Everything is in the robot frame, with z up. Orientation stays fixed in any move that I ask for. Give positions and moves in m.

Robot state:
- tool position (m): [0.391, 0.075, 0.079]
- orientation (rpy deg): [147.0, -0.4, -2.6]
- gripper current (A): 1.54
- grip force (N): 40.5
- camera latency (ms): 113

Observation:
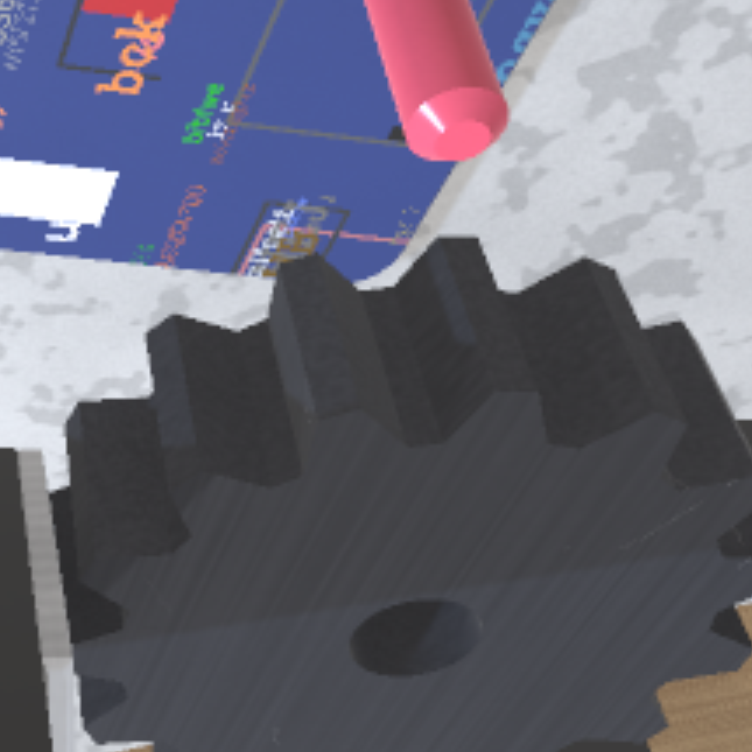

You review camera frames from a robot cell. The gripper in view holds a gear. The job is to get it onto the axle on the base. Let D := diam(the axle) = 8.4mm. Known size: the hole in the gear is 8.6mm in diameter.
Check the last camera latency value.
113 ms
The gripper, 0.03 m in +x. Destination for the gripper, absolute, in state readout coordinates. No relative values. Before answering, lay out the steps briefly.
Now at [0.391, 0.075, 0.079]
Move by [0.030, 0.000, 0.000]
x: 0.391 + 0.030 = 0.421
y: 0.075 + 0.000 = 0.075
z: 0.079 + 0.000 = 0.079
=> [0.421, 0.075, 0.079]
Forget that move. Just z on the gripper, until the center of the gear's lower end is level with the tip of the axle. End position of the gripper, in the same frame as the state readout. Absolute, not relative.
[0.391, 0.075, 0.049]
